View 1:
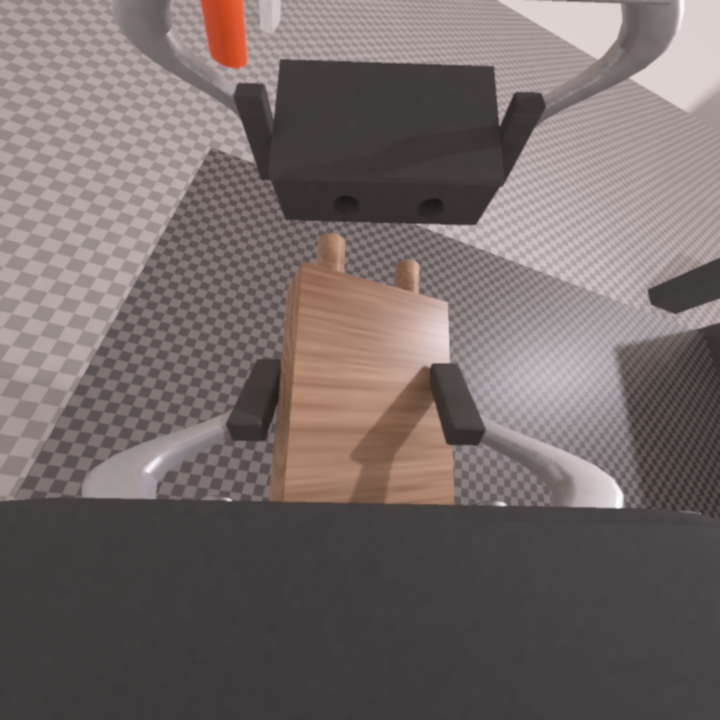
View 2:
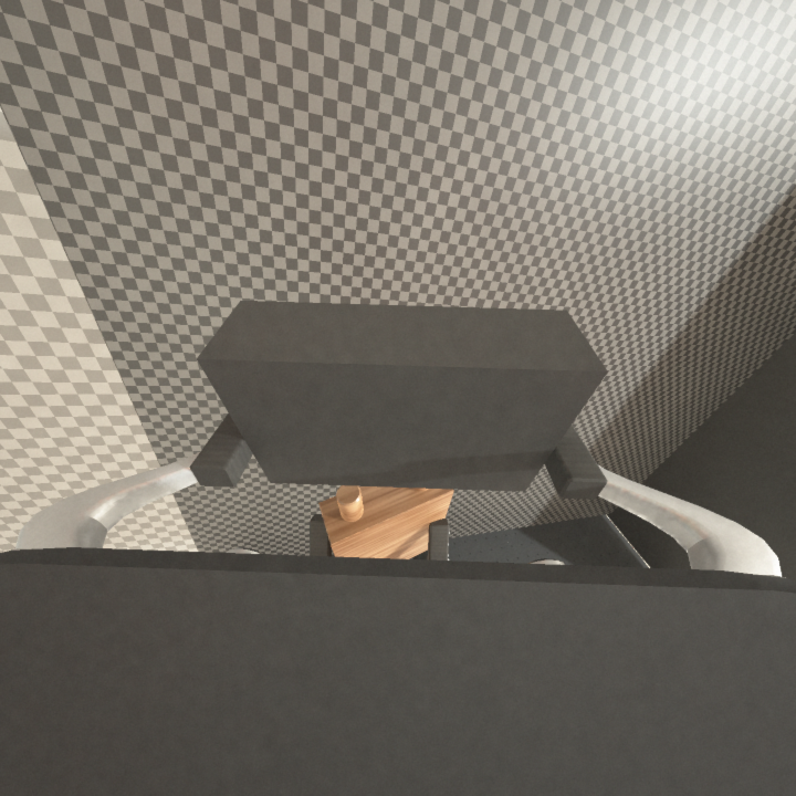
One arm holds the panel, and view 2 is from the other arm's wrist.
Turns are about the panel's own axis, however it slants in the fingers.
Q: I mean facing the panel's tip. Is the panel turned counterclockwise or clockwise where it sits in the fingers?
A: counterclockwise
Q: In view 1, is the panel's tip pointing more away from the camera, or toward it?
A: away
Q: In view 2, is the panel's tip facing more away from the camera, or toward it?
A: toward
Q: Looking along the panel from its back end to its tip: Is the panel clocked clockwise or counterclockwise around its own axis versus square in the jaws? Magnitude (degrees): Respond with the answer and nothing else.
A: clockwise, 26.4°
